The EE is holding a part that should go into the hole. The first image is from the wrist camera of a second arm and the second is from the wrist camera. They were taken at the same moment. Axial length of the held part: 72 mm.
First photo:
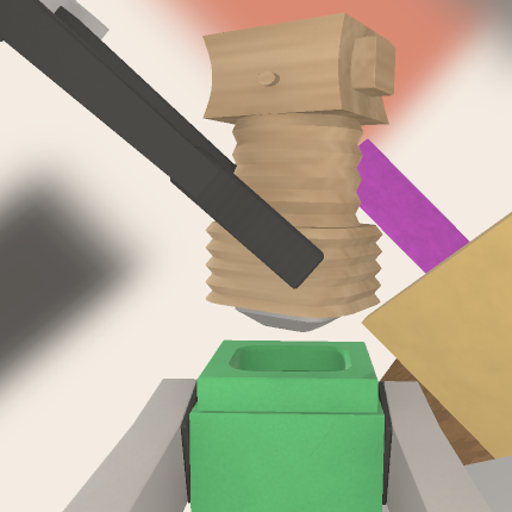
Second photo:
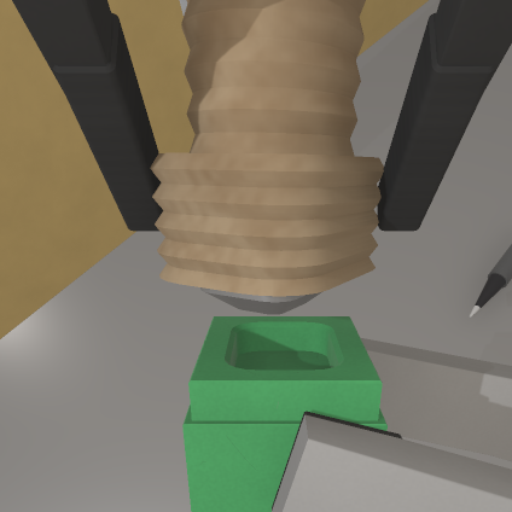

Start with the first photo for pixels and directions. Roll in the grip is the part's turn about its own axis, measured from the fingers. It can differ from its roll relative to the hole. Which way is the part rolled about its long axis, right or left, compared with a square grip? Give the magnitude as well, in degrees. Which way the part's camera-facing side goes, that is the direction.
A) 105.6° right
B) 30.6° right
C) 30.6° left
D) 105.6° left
C
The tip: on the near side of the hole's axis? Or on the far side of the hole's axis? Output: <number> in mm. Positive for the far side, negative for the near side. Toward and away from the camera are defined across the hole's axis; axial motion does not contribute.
2.2
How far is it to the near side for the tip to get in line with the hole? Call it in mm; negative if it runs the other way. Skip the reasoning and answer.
2.2
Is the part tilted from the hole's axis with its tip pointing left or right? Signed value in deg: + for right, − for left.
-0.5
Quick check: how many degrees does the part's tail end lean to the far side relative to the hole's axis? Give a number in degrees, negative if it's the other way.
-0.8
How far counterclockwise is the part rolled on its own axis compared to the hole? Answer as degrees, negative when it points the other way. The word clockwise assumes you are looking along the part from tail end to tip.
-30.6
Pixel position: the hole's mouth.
(291, 357)
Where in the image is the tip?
(293, 324)
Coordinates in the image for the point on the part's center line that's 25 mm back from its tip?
(294, 230)
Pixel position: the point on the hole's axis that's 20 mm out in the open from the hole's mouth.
(291, 281)
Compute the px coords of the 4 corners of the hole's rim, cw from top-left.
(241, 345), (344, 347), (348, 370), (229, 369)
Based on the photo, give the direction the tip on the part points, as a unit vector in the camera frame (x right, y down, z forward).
[-0.02, 0.99, 0.13]
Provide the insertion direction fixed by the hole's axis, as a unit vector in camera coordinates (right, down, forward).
[-0.01, 0.99, 0.11]
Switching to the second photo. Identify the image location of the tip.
(272, 304)
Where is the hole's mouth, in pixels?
(283, 342)
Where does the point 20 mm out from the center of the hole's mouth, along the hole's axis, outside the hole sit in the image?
(284, 243)
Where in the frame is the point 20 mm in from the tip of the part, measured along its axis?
(274, 197)
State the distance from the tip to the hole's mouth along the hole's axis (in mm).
8.1
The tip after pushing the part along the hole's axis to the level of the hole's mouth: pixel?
(272, 342)
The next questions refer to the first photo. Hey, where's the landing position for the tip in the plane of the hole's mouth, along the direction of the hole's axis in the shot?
(292, 354)
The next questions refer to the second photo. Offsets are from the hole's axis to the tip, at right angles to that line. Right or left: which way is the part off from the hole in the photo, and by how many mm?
Left, 2.3 mm
